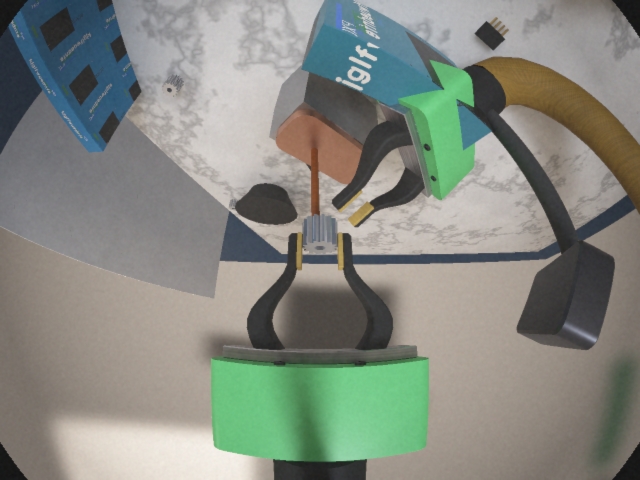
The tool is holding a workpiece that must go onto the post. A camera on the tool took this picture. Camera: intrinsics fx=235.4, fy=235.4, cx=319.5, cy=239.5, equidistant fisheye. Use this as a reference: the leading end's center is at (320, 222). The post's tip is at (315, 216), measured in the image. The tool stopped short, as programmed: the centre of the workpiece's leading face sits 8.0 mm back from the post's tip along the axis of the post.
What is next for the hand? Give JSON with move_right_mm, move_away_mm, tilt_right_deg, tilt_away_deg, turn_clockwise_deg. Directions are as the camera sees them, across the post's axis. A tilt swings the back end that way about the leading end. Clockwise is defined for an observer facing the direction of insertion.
{"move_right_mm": -2.5, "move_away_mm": 6.9, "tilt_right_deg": 2, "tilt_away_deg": -1, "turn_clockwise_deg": 0}
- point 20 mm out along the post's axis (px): (316, 247)
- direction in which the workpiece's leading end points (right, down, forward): [0.00, -0.92, 0.40]
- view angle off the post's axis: 60°
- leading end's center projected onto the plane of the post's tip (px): (319, 210)
